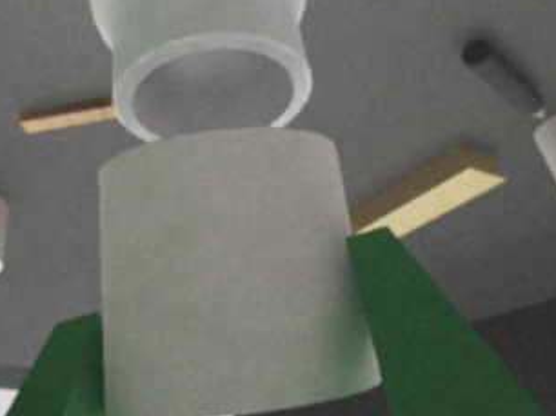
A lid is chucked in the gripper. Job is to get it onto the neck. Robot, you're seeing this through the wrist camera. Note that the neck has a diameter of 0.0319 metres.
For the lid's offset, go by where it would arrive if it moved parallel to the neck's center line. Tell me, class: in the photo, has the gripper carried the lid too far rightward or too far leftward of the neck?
It has carried it too far leftward.

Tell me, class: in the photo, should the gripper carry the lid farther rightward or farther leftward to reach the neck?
It should carry it farther rightward.

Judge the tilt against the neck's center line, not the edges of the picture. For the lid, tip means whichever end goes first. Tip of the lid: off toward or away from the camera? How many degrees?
Toward, 14°

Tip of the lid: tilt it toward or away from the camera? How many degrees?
Away, 14°
